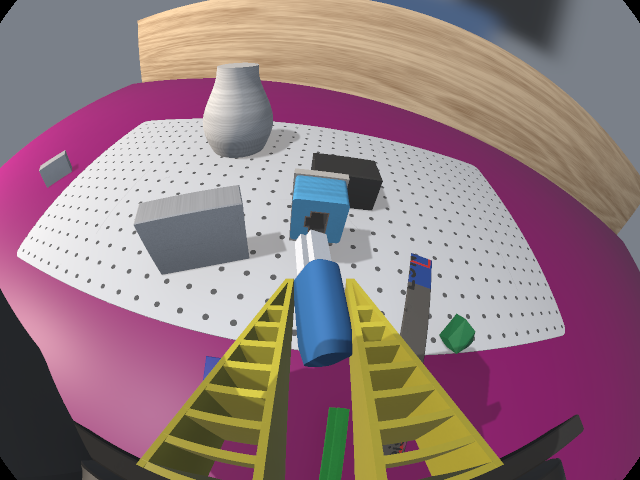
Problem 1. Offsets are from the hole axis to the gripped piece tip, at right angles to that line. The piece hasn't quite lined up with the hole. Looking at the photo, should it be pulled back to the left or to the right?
It should be pulled back to the right.
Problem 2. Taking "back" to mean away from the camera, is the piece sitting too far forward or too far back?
too far forward
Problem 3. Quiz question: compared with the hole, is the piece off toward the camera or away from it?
Toward it
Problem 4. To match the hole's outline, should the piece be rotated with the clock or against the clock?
against
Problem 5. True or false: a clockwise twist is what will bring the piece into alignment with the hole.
False
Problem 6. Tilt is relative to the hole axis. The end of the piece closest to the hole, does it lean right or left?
It leans left.
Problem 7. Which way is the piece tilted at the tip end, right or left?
Left
